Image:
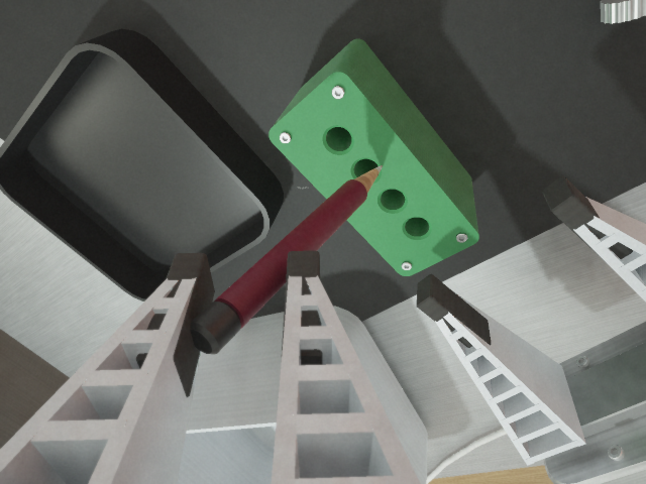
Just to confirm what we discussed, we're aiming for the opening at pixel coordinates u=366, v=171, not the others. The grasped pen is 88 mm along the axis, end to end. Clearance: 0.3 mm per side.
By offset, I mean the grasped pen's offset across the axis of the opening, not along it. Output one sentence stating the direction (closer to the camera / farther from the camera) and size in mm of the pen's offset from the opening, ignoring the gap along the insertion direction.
The pen is 3.5 mm closer to the camera.

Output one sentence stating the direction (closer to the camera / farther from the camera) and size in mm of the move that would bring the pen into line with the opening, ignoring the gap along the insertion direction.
Move it 3.5 mm farther from the camera.

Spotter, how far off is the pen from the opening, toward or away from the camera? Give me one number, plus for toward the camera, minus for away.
+3.5 mm

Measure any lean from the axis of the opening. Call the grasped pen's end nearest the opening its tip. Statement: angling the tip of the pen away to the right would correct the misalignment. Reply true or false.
false

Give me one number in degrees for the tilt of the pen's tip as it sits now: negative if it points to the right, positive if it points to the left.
-18.7°

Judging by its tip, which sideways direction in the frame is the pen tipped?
Right

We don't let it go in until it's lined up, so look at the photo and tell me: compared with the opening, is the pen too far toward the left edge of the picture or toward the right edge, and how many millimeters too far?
Toward the right edge, 4.7 mm

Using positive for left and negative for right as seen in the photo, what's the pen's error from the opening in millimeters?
-4.7 mm

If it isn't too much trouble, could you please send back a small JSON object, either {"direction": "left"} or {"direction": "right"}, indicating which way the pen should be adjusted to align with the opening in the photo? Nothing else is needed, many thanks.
{"direction": "left"}
